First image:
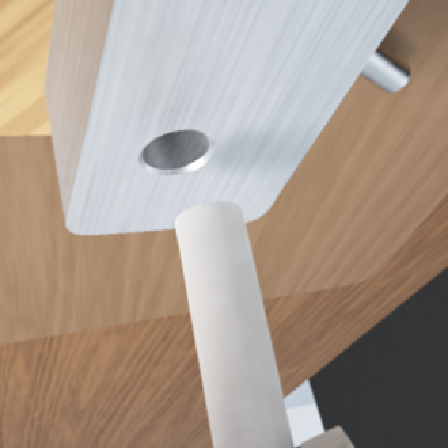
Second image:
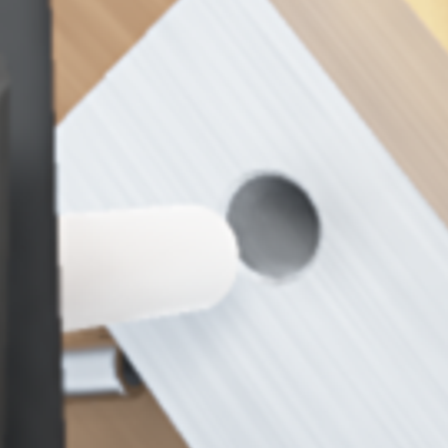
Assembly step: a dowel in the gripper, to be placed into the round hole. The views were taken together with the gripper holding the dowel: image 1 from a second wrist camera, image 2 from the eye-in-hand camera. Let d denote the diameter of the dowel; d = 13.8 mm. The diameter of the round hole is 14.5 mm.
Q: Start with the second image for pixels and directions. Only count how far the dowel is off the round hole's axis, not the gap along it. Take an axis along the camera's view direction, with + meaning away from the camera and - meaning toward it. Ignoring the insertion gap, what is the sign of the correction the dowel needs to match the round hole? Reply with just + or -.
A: -
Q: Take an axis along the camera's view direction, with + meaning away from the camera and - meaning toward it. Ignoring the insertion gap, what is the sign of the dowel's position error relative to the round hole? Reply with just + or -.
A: +
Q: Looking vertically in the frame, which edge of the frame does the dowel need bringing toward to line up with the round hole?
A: The top edge
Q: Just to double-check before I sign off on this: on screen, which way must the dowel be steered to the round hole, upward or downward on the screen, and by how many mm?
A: Upward, 0.8 mm
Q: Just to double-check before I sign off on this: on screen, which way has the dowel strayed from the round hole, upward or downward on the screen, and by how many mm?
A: Downward, 0.8 mm
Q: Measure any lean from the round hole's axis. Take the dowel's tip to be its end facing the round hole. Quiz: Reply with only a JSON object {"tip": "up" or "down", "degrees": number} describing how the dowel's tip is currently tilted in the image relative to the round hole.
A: {"tip": "down", "degrees": 6}
